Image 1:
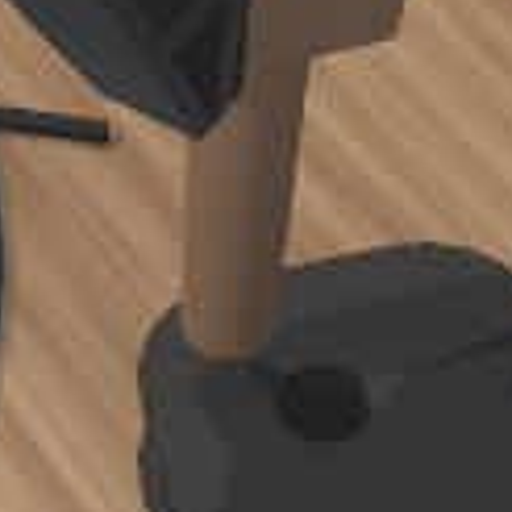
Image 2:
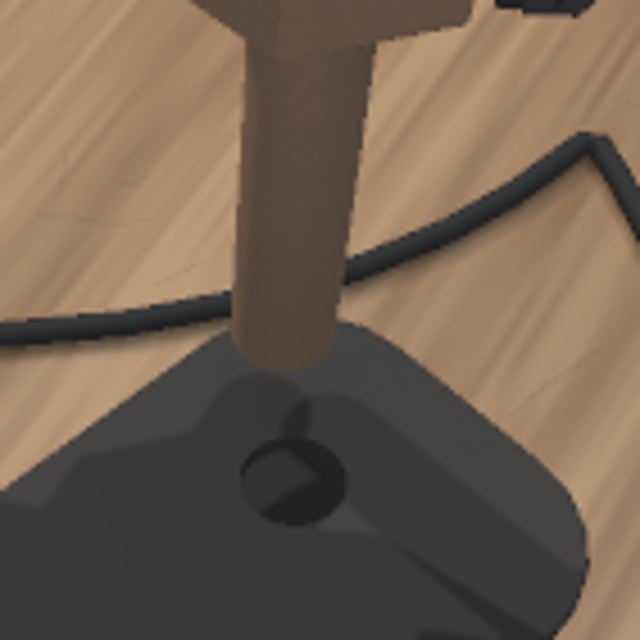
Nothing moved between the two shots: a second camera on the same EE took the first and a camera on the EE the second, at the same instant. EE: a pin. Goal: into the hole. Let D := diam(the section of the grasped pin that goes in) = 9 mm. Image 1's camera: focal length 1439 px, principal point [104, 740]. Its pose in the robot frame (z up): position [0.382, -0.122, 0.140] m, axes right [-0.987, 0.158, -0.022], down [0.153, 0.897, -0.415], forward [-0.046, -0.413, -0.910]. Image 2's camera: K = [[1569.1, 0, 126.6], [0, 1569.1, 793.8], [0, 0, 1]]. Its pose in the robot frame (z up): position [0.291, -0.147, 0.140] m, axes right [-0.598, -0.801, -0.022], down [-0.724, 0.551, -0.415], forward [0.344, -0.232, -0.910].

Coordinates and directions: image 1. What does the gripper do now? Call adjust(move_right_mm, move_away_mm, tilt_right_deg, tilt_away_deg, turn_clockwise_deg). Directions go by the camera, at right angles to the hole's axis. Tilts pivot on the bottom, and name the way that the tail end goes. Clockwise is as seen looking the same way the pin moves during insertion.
adjust(9.9, -2.2, 0, 0, 0)
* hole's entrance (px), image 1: [322, 403]
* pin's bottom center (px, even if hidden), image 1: [227, 328]
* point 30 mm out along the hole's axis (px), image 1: [367, 162]
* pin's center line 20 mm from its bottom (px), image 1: [241, 162]
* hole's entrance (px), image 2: [293, 481]
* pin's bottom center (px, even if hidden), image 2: [281, 338]
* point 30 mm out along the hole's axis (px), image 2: [325, 226]
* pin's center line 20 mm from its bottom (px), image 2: [299, 156]
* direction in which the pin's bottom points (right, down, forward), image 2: [0.02, 0.41, 0.91]
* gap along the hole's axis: 6.7 mm
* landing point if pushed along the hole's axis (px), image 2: [276, 388]
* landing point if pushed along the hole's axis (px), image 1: [223, 374]
